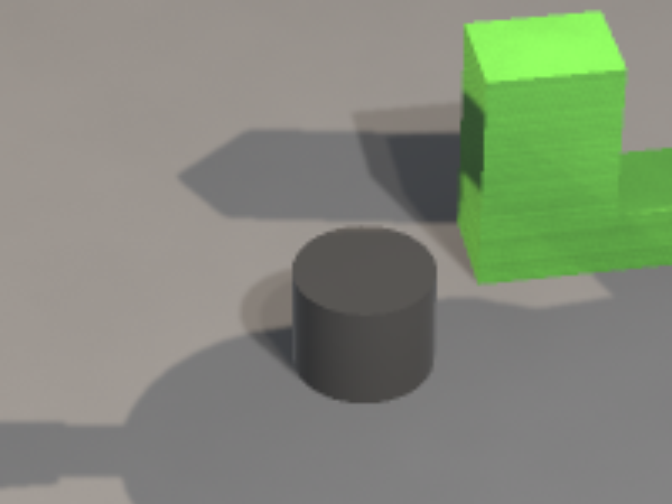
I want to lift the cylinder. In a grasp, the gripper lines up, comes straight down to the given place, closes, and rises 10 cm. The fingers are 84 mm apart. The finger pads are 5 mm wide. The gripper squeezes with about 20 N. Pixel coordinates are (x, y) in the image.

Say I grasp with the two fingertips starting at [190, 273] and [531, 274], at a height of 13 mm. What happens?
A finger catches its edge, and pushes it aside.
